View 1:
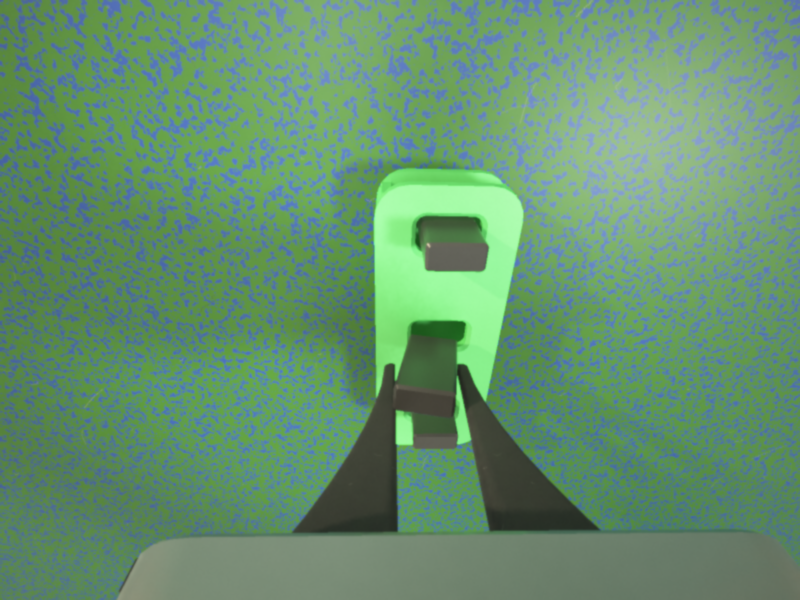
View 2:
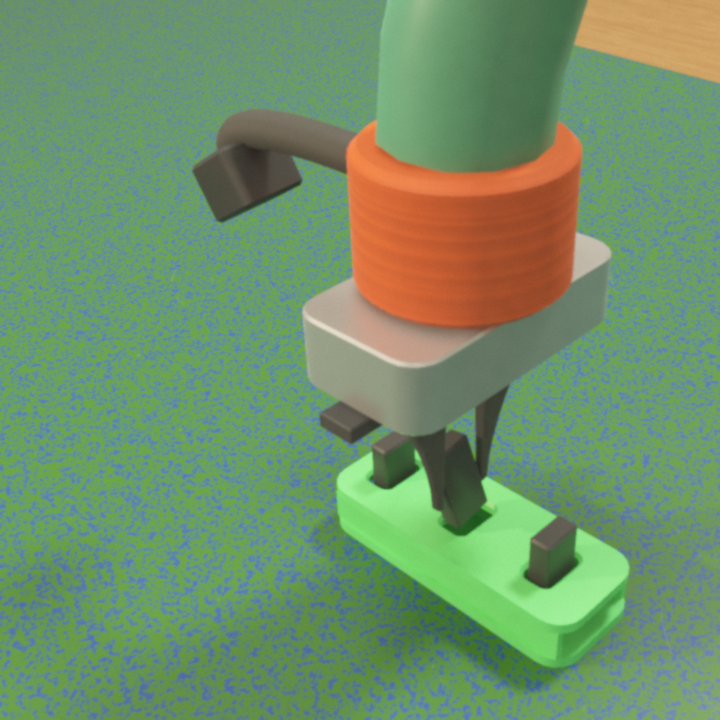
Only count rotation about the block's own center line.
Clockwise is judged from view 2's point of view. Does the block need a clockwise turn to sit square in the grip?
No
